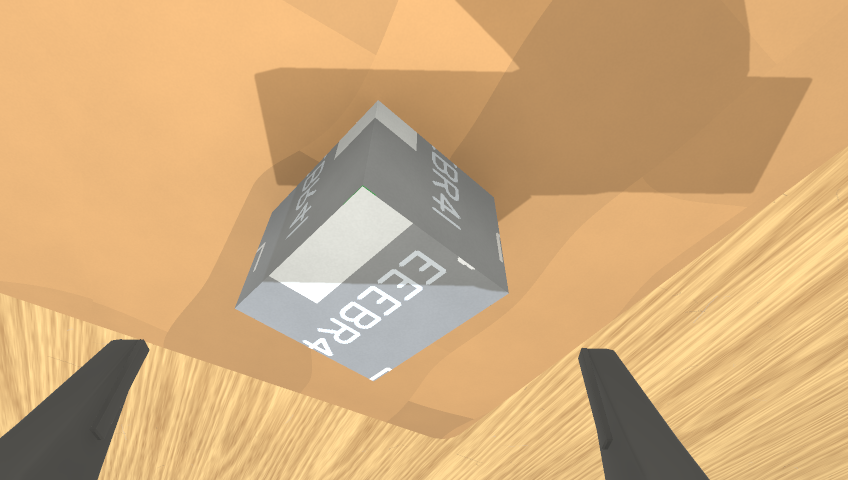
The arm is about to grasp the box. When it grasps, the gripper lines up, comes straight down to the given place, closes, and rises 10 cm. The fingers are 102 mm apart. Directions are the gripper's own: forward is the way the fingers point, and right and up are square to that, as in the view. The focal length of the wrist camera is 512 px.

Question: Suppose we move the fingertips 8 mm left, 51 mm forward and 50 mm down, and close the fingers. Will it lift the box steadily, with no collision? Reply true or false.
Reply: false

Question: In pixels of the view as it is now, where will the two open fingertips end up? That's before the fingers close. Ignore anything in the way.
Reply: [229, 319] and [501, 324]
